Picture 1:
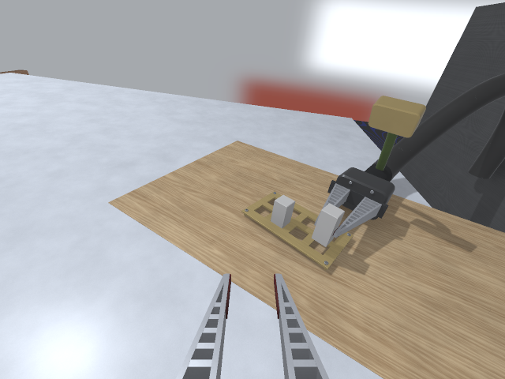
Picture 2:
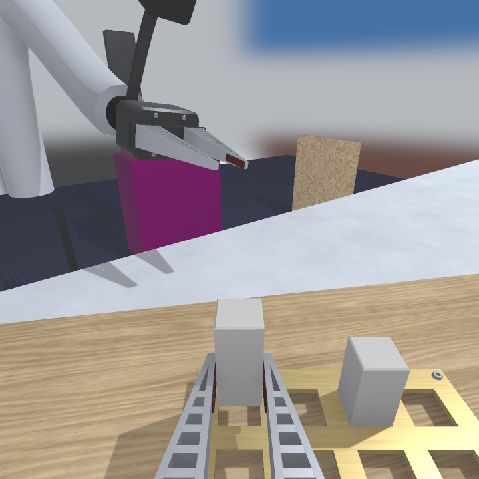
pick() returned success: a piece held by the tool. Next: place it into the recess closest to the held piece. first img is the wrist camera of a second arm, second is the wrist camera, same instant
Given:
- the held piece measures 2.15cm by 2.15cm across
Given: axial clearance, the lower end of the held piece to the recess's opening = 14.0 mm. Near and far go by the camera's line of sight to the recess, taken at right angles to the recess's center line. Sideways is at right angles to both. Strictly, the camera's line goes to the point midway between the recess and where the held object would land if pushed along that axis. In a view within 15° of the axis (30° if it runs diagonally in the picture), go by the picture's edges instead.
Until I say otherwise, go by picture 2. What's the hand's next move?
It's lined up and straight, so push it straight in.

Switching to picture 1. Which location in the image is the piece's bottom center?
(322, 238)

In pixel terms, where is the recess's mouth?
(319, 246)

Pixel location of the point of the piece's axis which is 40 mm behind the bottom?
(331, 216)

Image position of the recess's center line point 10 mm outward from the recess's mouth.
(321, 240)

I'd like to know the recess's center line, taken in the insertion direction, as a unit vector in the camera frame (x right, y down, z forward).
[-0.10, 0.83, 0.55]

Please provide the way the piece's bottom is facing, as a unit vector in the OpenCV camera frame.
[-0.11, 0.83, 0.55]

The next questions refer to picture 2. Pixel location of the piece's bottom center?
(239, 387)

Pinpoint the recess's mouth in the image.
(239, 406)

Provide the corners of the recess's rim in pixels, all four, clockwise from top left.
(219, 388), (258, 388), (261, 426), (217, 426)

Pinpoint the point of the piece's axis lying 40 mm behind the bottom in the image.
(239, 327)

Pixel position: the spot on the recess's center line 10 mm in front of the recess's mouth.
(239, 393)

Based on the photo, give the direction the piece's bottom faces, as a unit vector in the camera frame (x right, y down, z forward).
[0.00, 0.90, 0.43]

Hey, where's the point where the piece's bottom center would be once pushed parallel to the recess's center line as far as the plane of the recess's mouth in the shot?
(239, 406)

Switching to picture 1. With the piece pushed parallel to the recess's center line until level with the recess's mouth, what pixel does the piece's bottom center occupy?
(319, 246)
